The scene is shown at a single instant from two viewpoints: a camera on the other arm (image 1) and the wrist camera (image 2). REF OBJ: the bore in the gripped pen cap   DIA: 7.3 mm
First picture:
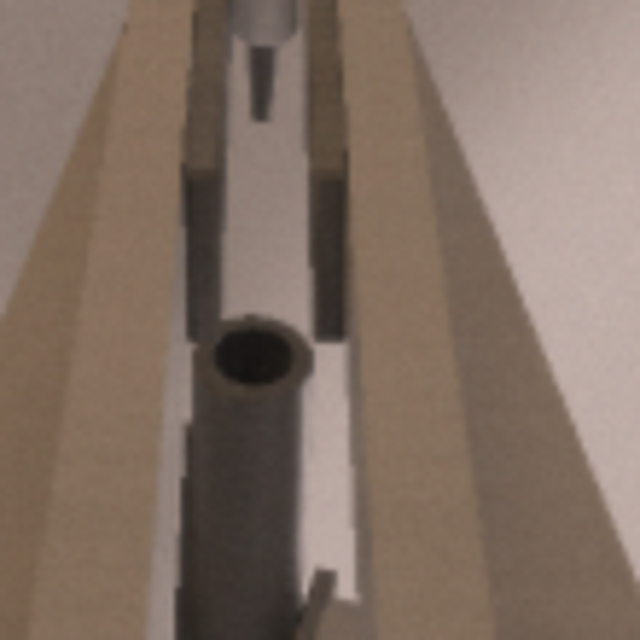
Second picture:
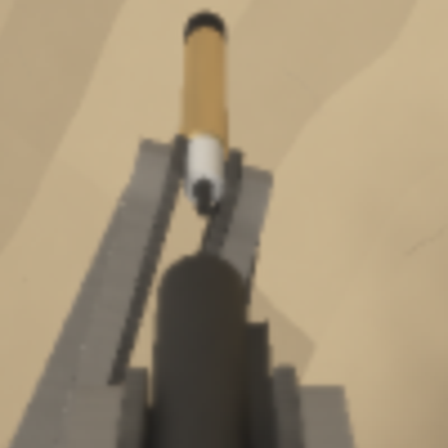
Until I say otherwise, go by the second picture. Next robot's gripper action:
It's lined up and straight, so slide it straight on.
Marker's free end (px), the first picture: (261, 115)
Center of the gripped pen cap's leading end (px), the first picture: (253, 356)
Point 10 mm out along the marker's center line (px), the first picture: (259, 208)
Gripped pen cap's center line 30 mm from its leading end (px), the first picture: (245, 587)
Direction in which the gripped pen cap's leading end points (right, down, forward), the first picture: [0.02, -0.87, -0.49]
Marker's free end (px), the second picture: (202, 211)
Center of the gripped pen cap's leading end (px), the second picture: (201, 293)
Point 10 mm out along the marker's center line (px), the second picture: (202, 238)
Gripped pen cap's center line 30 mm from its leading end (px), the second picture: (200, 408)
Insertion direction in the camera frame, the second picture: [0.02, -0.39, 0.92]
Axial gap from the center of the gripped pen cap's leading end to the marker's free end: 27 mm
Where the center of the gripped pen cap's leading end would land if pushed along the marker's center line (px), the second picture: (203, 214)
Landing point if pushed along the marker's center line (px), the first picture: (260, 118)
